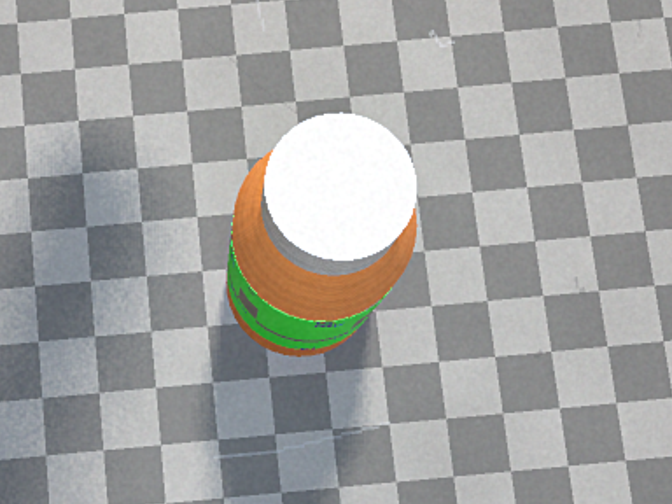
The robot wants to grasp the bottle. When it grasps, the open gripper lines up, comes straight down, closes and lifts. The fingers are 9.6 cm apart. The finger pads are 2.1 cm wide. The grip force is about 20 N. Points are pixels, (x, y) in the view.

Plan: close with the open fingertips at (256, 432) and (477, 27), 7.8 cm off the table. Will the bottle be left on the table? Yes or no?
No
